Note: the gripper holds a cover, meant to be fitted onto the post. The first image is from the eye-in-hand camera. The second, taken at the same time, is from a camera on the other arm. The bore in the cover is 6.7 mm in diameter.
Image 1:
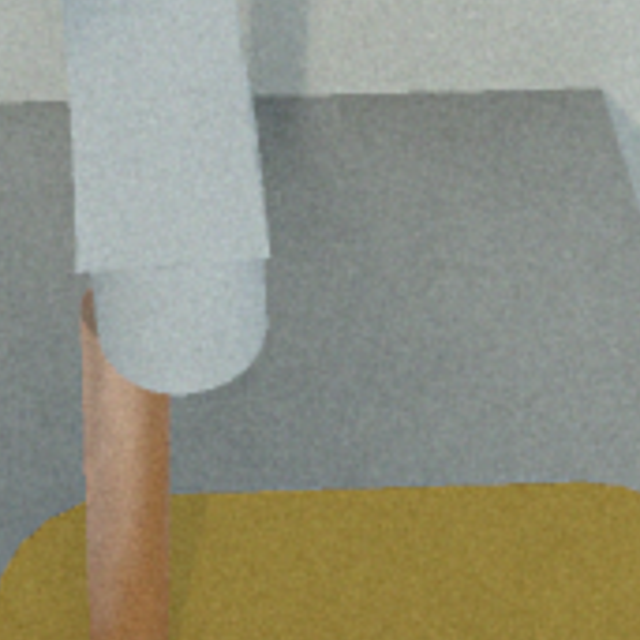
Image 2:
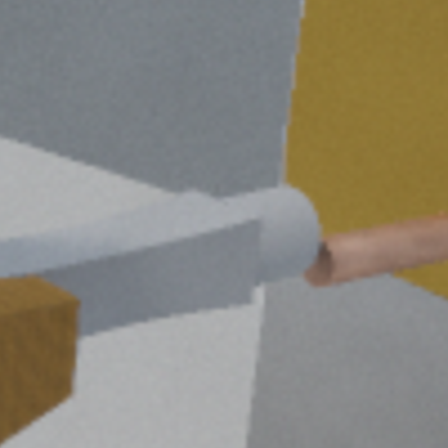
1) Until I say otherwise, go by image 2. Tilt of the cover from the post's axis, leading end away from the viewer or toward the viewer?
Away
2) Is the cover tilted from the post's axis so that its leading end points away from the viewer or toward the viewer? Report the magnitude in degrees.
Away, 3.8°
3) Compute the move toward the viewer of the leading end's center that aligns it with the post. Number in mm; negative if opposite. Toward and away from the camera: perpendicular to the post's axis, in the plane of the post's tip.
2.0
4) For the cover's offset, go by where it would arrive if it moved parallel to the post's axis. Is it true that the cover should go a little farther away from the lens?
No
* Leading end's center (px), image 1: (182, 326)
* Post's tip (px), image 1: (125, 307)
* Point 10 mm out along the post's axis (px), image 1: (124, 206)
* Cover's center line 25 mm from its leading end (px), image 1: (155, 53)
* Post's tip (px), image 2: (316, 263)
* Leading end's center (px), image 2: (288, 231)
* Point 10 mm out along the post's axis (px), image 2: (260, 275)
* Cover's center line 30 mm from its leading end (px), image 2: (121, 270)
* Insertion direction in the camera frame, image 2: [0.77, -0.27, 0.58]
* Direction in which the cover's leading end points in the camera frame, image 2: [0.72, -0.30, 0.62]
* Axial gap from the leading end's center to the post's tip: 1.9 mm
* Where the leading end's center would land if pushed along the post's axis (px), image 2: (299, 229)
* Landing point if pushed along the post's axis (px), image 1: (182, 345)
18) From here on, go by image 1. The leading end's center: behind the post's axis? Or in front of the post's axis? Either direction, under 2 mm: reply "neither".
In front
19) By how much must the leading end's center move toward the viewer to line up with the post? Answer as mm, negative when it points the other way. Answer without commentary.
-3.3
